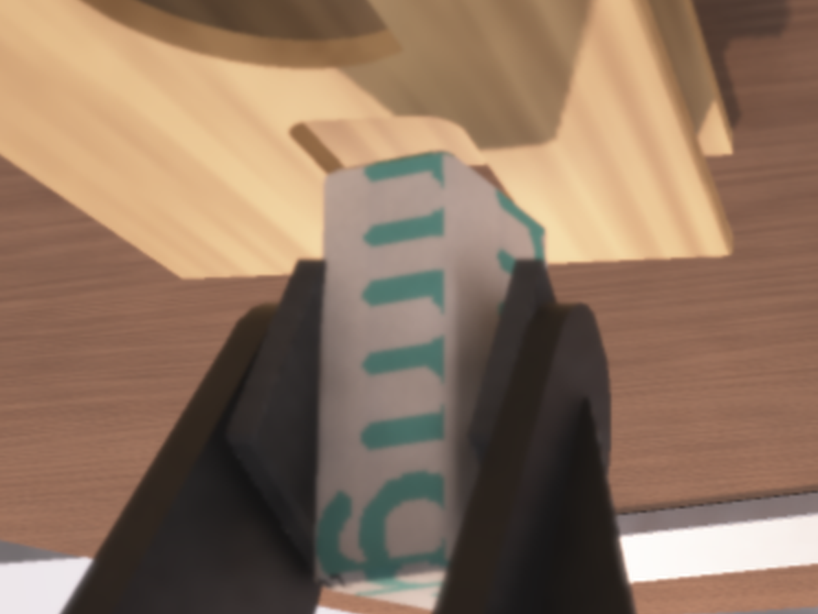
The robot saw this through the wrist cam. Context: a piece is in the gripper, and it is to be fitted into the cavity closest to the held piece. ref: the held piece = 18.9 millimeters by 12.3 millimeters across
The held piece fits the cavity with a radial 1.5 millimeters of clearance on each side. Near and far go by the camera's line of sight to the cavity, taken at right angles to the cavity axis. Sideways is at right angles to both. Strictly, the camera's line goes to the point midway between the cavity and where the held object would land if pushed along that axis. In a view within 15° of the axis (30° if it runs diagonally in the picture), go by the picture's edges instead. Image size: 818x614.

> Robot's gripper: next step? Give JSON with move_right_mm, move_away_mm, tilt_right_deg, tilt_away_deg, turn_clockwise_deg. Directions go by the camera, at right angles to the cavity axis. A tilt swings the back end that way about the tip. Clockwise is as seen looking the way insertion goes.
{"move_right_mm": -2.8, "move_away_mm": 5.9, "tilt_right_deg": -3, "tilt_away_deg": 1, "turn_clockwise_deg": 11}
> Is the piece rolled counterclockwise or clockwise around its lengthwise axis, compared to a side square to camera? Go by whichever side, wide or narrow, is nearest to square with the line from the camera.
counterclockwise
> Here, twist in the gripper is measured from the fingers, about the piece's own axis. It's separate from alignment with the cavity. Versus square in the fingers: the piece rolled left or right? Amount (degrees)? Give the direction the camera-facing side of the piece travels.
left, 11°
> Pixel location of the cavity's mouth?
(410, 172)
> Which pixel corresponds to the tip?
(441, 198)
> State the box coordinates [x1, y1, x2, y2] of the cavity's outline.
[275, 114, 524, 222]
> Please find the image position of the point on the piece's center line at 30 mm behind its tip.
(442, 526)
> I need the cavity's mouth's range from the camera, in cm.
14.1 cm
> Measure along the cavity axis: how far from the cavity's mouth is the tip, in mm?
4.9 mm
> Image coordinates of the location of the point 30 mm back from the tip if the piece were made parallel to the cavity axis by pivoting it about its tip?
(422, 527)
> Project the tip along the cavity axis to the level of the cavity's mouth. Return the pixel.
(444, 149)
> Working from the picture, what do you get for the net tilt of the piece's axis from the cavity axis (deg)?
3°
